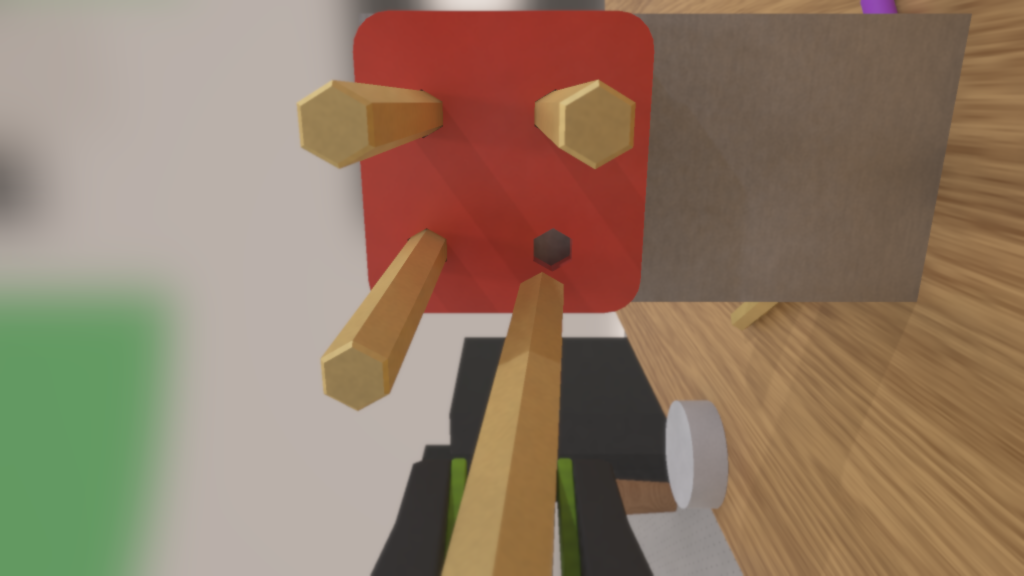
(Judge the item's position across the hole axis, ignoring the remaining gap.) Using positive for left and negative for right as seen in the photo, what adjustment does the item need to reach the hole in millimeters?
-3 mm
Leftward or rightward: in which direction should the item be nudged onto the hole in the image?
Rightward
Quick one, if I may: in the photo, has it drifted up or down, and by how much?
Down, 3 mm
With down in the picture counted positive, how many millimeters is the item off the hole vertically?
3 mm
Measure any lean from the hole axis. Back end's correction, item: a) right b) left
a
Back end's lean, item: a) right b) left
b
